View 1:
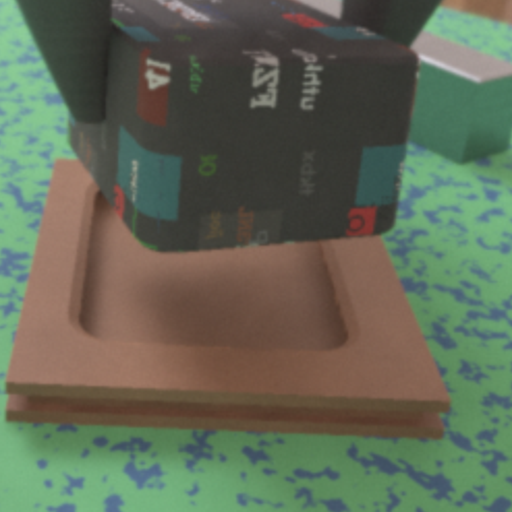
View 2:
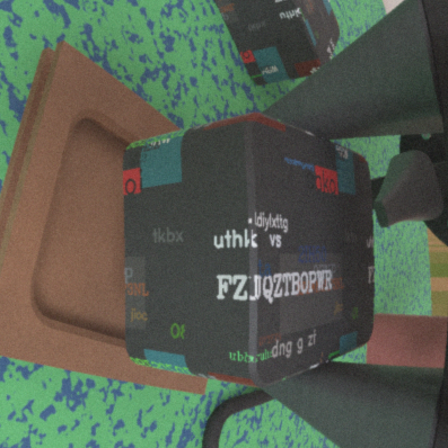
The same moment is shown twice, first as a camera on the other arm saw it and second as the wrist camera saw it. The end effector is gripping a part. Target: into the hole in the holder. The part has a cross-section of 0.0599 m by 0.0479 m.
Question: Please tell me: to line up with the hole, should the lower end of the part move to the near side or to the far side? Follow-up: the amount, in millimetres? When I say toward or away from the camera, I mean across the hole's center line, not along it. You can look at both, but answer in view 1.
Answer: far side, 4.6 mm

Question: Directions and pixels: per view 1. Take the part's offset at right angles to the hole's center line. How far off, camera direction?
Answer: 4.6 mm too close to the camera.

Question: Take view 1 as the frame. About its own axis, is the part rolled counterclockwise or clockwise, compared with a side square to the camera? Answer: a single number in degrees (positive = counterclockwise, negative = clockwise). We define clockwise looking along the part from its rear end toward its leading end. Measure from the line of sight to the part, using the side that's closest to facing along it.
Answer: 23

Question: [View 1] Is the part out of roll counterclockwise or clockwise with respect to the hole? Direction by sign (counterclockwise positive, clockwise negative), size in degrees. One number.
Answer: 18

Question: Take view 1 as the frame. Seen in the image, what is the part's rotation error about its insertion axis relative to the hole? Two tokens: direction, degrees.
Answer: anticlockwise 18

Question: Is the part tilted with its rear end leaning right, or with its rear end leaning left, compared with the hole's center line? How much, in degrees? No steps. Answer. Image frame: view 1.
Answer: left, 1°

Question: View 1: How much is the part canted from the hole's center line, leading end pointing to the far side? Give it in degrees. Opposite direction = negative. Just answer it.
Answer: -6
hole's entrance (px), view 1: (208, 251)
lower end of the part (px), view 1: (217, 182)
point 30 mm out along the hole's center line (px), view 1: (222, 118)
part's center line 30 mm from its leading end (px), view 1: (230, 30)
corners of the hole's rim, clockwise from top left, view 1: (96, 178), (306, 190), (355, 347), (76, 334)
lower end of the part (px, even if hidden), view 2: (211, 252)
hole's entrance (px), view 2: (142, 246)
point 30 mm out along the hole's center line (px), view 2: (244, 245)
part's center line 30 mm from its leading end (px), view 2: (321, 249)
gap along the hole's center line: 18.3 mm
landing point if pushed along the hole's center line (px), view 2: (153, 252)
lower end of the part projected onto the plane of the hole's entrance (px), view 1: (208, 263)

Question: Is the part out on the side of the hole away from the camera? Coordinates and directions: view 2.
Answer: Yes

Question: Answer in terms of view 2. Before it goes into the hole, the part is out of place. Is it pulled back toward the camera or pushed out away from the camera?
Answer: Pushed out
